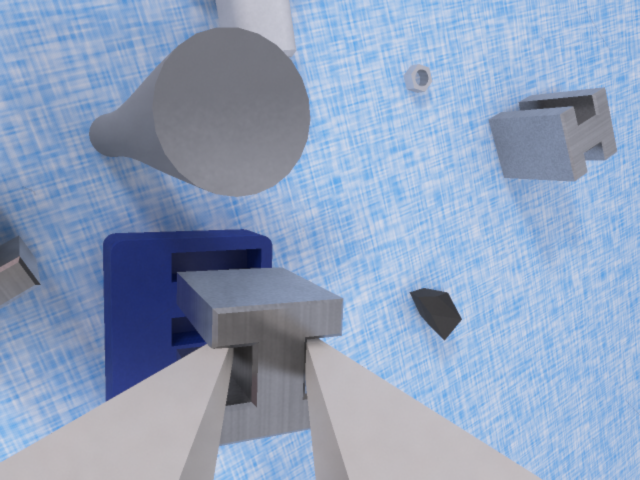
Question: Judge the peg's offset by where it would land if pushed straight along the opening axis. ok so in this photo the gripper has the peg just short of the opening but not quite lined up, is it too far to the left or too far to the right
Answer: too far to the left
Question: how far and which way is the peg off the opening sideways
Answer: 7.8 mm left
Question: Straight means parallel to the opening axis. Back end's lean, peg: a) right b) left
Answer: b
